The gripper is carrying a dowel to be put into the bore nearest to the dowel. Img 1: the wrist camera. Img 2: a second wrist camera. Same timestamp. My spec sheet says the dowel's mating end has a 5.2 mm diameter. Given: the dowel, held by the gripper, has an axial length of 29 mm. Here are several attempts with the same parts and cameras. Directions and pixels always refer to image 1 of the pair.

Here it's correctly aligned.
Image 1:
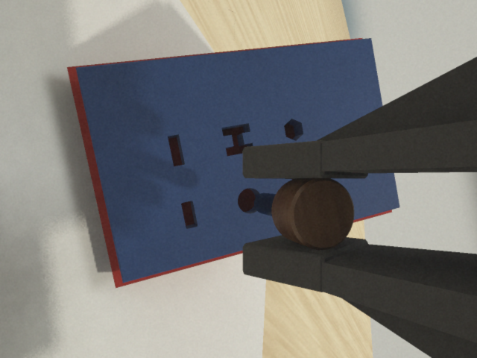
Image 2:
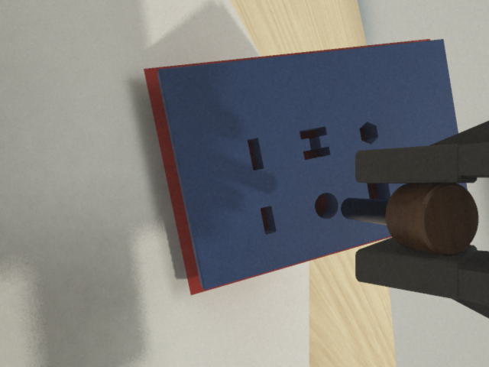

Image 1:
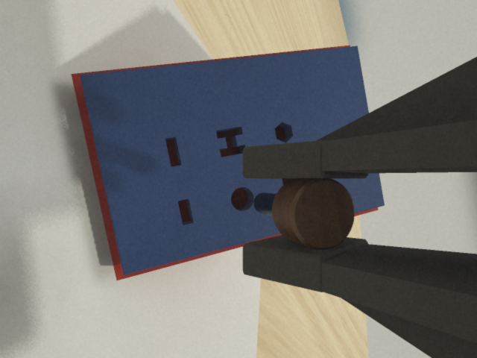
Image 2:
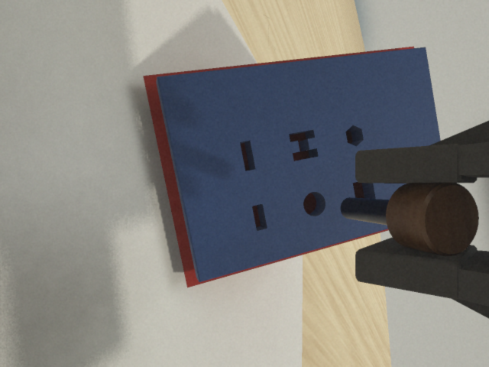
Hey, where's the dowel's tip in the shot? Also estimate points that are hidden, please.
(263, 203)

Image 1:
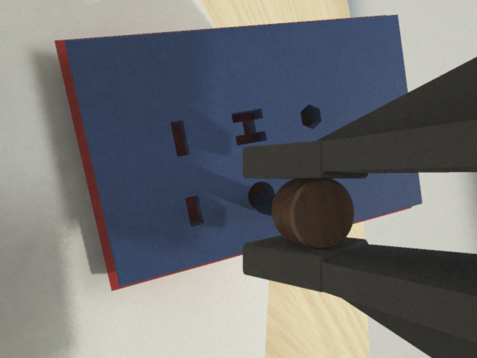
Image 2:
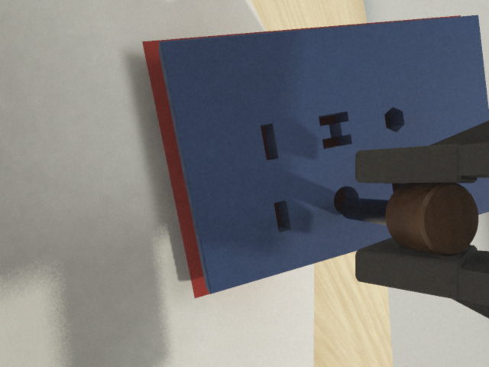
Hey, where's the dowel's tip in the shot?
(263, 203)

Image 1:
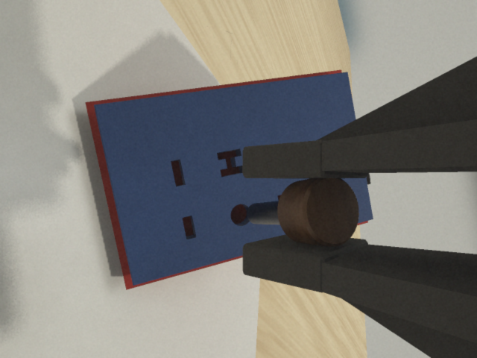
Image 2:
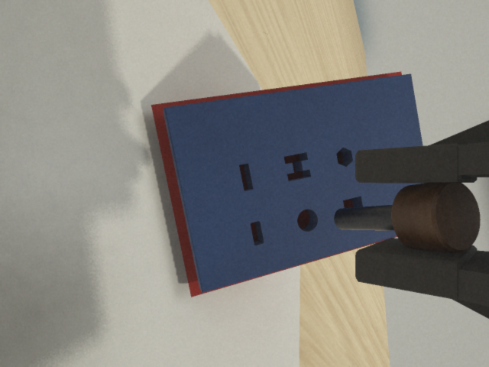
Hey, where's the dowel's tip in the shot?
(256, 213)
